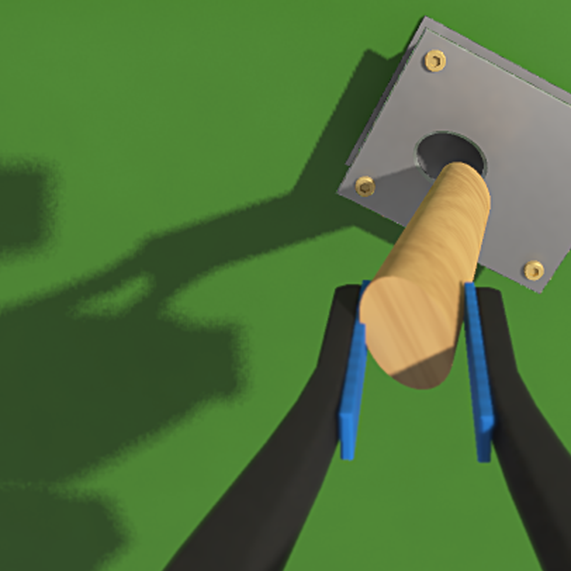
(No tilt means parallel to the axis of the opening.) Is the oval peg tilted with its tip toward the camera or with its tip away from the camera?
It's tilted 10° with its tip away from the camera.

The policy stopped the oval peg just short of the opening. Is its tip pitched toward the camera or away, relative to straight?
Its tip is pitched away from the camera.

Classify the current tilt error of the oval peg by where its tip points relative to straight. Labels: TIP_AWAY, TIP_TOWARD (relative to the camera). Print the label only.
TIP_AWAY

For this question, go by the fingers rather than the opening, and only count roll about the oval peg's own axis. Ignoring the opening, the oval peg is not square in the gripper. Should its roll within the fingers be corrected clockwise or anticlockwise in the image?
Clockwise

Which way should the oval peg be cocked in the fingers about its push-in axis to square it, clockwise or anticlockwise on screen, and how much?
clockwise, 27°

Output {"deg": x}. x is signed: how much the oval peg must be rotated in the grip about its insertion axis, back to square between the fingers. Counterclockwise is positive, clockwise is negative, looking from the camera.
{"deg": -27}

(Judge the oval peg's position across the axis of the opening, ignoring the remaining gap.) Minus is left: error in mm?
2 mm

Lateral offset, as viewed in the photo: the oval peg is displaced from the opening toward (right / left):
Right

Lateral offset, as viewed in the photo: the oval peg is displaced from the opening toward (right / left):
Right

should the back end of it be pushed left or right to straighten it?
right

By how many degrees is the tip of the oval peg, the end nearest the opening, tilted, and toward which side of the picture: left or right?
9° to the right

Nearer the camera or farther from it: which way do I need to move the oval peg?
Nearer the camera.

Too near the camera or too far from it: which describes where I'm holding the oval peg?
Too far from it.

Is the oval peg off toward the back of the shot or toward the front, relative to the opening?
Toward the back

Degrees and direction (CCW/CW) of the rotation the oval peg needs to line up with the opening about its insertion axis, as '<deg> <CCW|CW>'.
34 CCW

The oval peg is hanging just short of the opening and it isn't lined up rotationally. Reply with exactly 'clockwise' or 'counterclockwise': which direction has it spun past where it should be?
clockwise

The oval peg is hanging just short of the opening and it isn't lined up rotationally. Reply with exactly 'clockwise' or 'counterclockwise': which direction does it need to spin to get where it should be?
counterclockwise
